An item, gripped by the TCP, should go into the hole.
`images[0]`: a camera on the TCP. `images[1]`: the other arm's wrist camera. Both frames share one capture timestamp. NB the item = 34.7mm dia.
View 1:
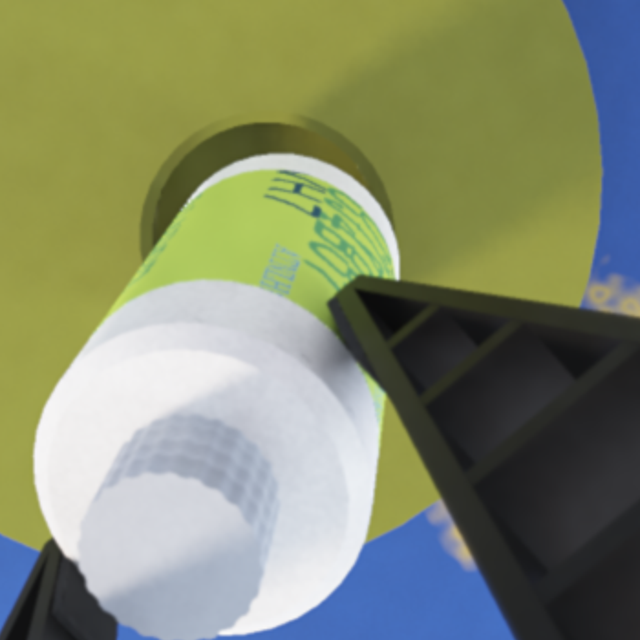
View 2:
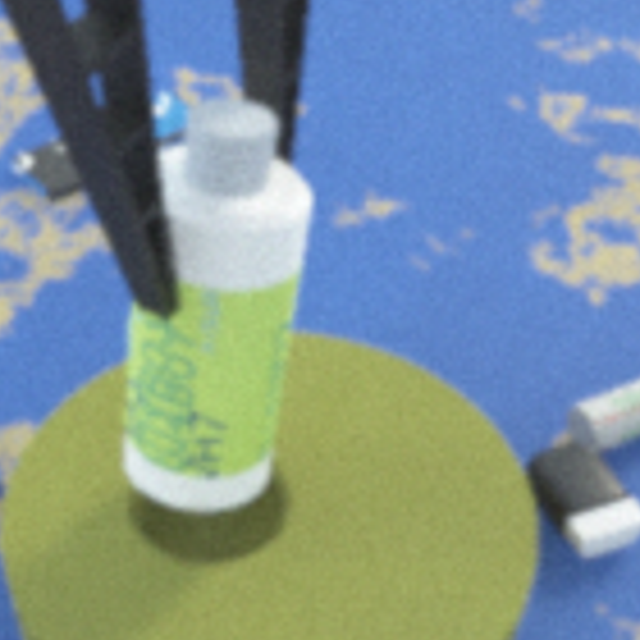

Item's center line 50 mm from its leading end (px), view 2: (215, 280)
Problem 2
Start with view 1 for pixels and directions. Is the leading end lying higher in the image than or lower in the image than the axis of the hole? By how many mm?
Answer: Lower, 2 mm
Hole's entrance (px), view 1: (266, 237)
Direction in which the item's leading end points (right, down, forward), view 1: [0.22, -0.25, 0.94]
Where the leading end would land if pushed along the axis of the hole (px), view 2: (197, 498)
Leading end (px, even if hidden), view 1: (284, 260)
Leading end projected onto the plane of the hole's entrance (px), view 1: (282, 248)
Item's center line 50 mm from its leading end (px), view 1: (231, 398)
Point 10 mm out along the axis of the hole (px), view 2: (208, 473)
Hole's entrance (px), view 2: (209, 500)
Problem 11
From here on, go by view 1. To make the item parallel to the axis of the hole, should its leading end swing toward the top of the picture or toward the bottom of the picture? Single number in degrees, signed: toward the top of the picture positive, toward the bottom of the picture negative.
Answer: -8
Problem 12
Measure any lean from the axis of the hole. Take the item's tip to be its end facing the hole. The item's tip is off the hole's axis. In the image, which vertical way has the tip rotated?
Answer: Up
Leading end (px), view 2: (196, 470)
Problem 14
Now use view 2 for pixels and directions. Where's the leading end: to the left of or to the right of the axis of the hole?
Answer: Left
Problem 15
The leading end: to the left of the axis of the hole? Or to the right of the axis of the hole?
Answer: Left
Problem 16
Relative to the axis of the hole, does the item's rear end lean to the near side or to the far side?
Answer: Far side
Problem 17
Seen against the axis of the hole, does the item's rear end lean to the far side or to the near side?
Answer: Far side
